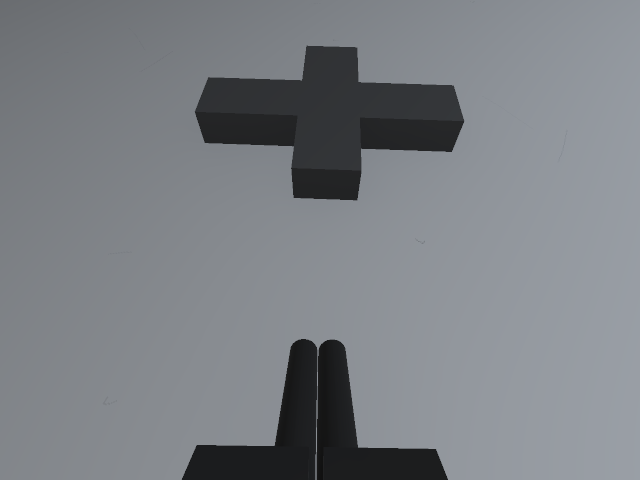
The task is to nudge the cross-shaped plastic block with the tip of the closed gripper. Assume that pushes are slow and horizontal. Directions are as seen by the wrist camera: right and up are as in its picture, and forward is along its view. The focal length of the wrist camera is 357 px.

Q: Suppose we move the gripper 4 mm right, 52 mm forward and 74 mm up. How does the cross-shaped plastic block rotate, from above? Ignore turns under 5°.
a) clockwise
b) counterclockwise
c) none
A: c
